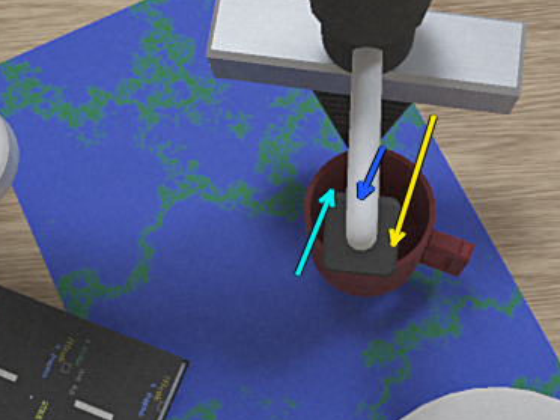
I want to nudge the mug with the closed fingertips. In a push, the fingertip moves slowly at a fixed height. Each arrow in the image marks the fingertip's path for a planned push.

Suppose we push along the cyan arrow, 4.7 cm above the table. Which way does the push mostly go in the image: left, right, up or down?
up

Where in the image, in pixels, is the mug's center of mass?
(375, 232)

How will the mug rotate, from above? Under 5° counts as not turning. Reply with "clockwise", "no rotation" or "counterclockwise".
clockwise
